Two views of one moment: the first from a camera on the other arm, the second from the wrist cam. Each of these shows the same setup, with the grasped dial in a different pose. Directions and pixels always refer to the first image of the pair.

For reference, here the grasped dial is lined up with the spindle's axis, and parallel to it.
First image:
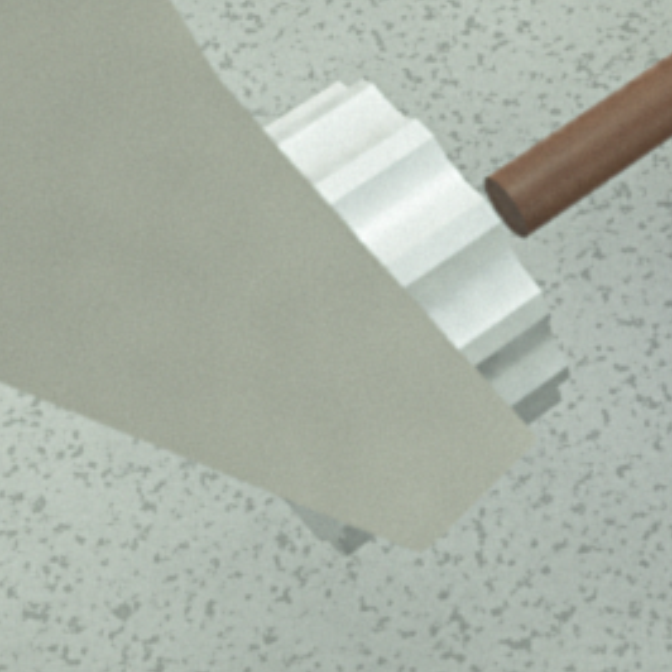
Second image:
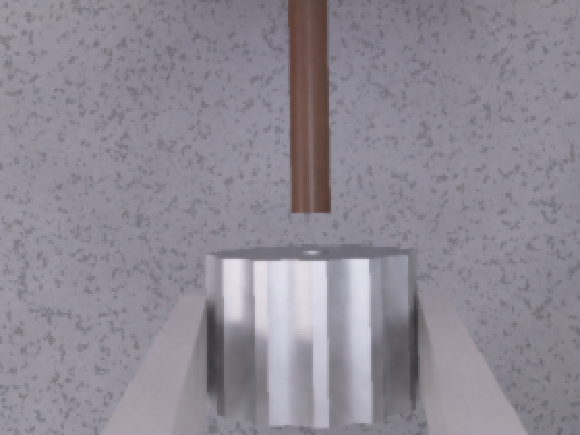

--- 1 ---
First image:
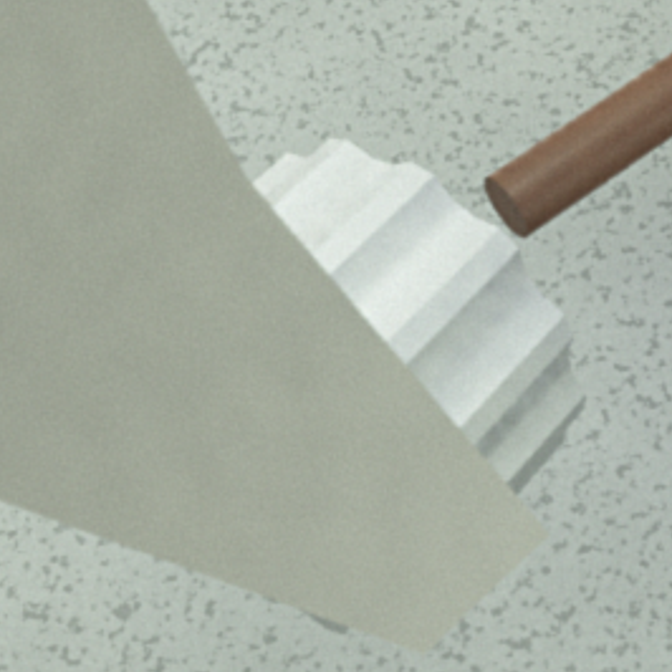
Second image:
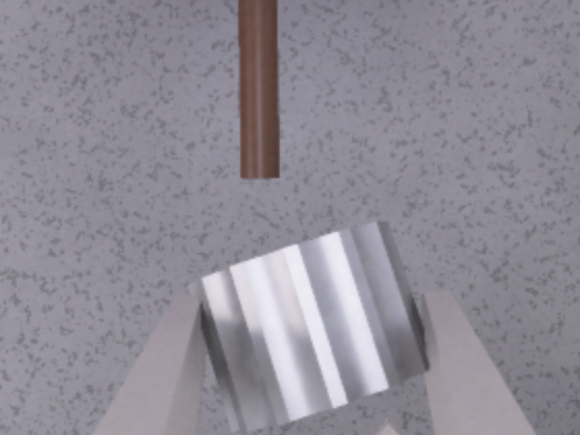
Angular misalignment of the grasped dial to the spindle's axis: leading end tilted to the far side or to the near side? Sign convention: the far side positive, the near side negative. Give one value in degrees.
17
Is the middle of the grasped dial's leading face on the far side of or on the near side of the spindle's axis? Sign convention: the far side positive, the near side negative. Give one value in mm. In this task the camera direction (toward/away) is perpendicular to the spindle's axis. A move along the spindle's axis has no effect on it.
-3.1
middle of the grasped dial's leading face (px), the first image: (424, 305)
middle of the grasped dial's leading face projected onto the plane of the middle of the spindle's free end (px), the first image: (534, 228)

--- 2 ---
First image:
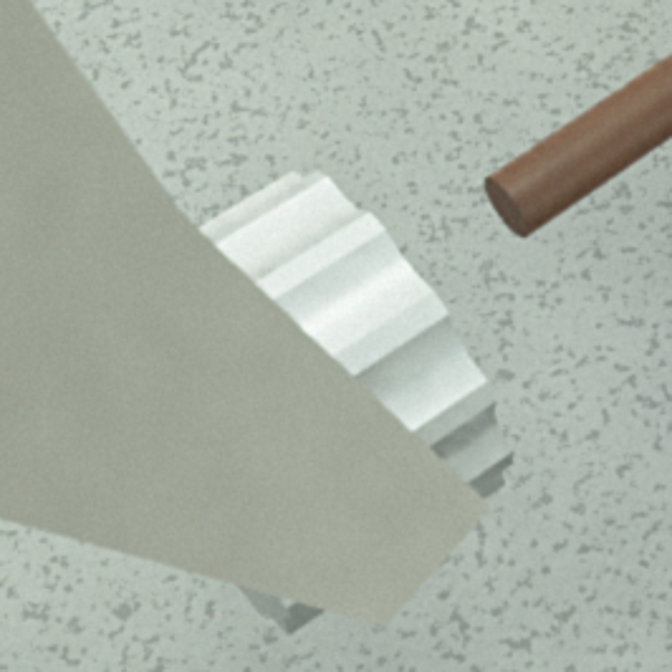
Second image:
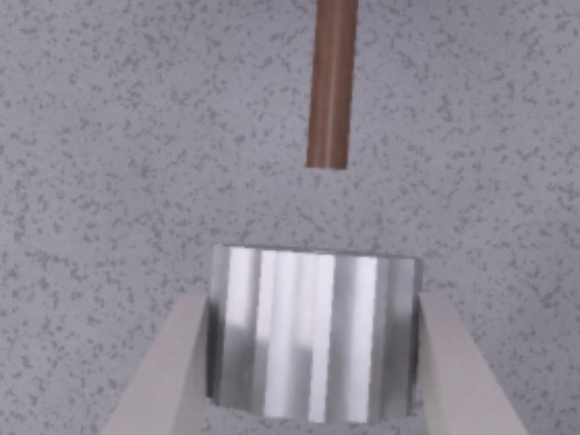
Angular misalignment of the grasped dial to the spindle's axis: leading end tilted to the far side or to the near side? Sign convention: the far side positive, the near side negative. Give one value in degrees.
2
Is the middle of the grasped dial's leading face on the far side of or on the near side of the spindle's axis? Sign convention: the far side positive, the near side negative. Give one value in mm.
4.9
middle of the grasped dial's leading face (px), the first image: (398, 332)
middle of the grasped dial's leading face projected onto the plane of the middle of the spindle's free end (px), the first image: (514, 252)

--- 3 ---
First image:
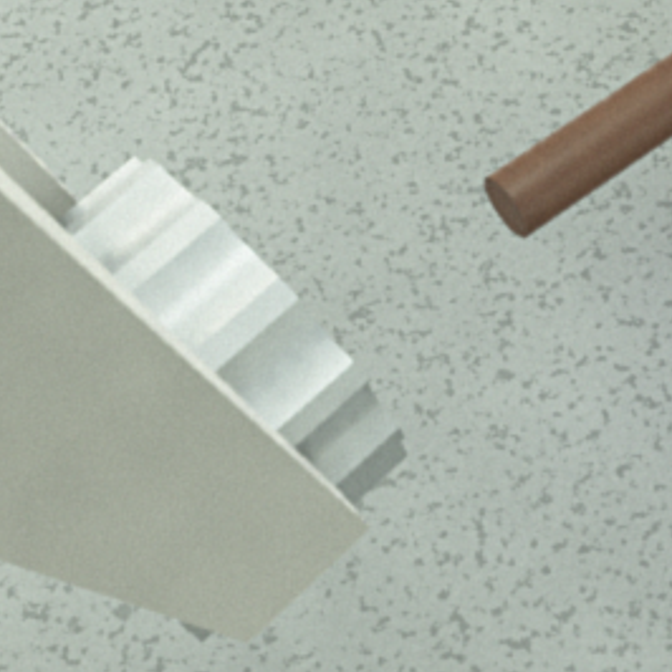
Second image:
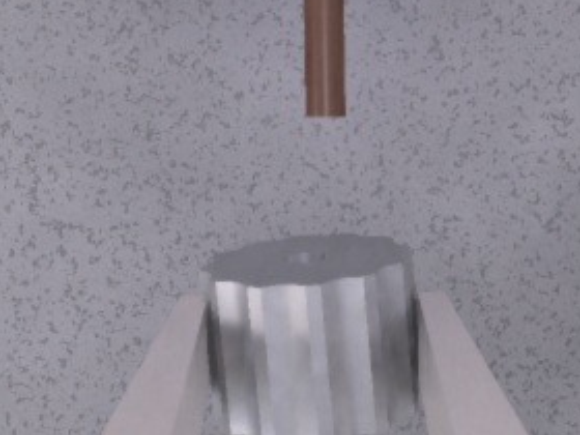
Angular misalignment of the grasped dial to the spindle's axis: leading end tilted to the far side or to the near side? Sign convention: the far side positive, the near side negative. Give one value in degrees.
-2
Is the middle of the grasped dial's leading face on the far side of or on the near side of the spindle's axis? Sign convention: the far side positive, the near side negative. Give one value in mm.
0.7
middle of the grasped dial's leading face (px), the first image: (273, 310)
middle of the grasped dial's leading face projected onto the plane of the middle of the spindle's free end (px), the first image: (479, 173)

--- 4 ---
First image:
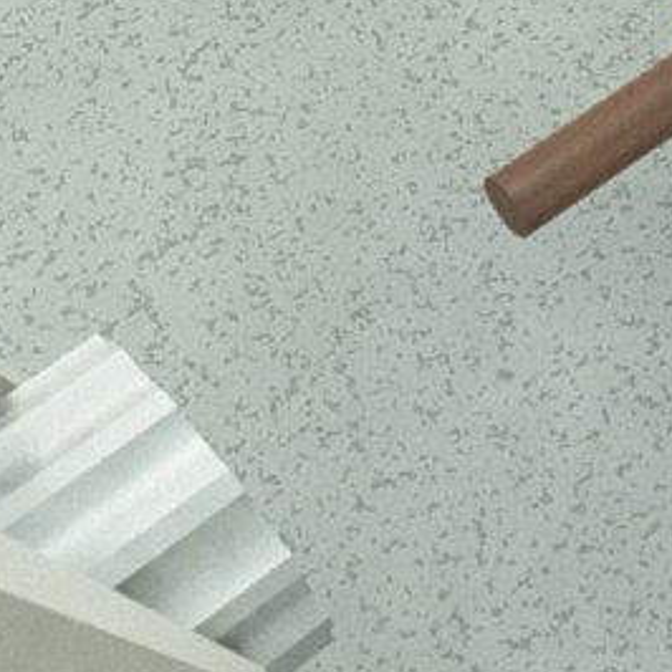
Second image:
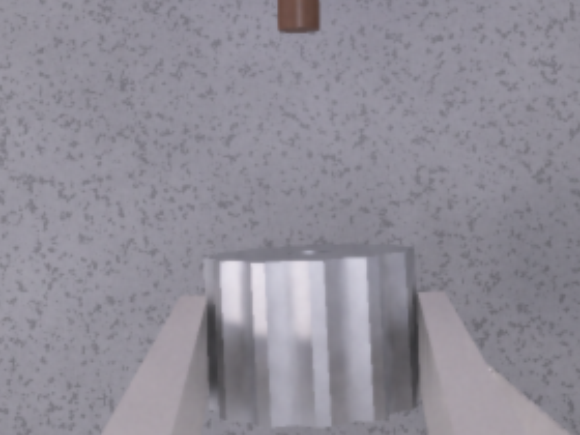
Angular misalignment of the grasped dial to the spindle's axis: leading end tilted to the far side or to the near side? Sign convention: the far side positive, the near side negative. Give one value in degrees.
1
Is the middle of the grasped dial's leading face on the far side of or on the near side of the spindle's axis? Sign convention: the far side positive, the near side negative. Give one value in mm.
6.6
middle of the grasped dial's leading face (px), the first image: (217, 490)
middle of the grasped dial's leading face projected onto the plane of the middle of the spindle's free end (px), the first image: (523, 277)

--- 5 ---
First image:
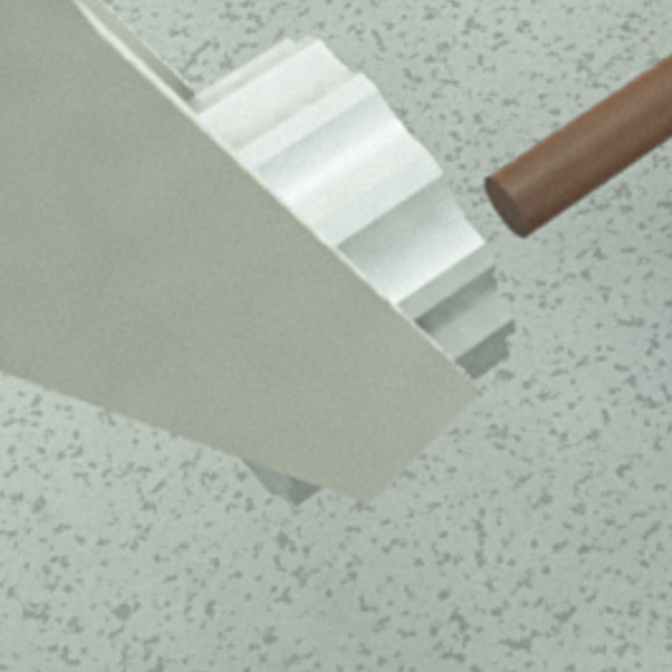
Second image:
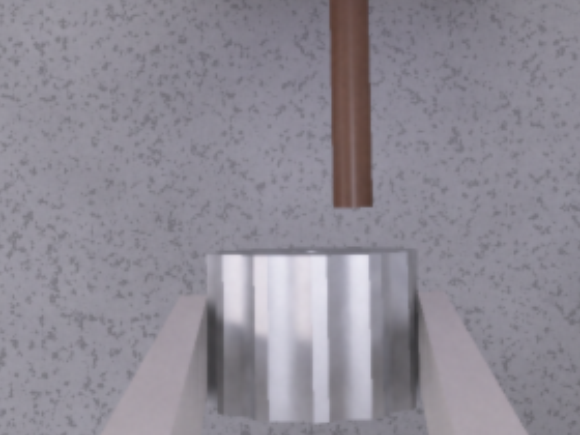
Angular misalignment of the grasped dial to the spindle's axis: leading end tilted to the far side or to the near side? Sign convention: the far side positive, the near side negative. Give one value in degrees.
0
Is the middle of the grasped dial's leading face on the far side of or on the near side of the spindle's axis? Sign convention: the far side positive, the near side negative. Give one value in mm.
3.1
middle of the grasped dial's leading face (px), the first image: (399, 201)
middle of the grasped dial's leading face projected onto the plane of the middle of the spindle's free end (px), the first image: (459, 161)
